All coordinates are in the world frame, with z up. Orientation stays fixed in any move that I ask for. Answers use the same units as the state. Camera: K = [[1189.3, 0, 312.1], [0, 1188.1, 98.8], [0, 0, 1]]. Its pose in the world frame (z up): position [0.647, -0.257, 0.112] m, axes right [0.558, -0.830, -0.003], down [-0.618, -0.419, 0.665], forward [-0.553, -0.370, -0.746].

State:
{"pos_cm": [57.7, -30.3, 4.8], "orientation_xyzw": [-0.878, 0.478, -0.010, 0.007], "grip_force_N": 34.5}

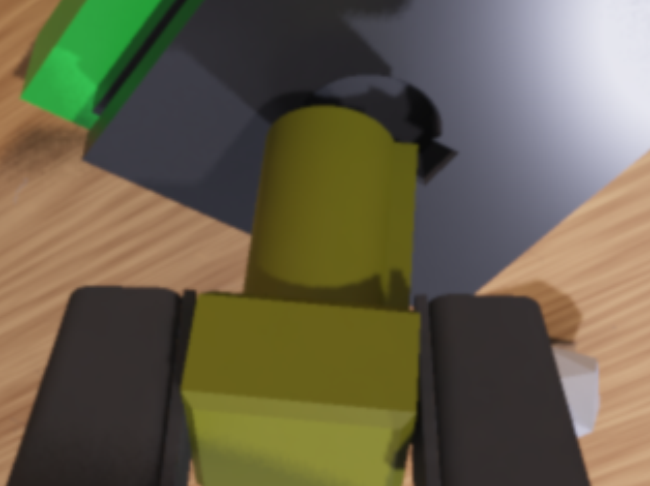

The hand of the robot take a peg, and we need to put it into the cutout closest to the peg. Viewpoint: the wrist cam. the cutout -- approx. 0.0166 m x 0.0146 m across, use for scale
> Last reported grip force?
34.5 N
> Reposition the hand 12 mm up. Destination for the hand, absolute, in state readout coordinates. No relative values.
[57.7, -30.3, 6.0]
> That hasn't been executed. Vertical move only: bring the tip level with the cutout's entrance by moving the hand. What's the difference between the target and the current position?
[0.0, 0.0, -0.5]
